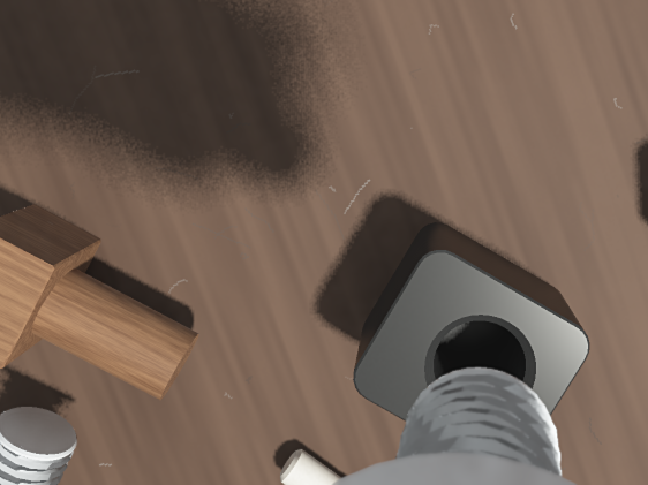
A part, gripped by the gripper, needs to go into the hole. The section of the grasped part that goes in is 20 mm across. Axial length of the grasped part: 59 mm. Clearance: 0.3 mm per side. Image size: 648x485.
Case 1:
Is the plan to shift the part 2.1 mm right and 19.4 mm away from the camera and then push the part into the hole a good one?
Not yet. Tilt the part's back end 6° right, pivoting on its tip. Then make that move, and slide it straight in.
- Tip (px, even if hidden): (480, 437)
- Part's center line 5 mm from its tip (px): (479, 456)
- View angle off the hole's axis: 22°
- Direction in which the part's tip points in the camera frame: [0.12, -0.10, 0.99]
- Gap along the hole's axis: 70.1 mm
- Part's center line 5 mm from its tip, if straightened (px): (483, 456)
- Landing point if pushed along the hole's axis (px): (454, 286)
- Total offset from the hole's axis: 19.5 mm
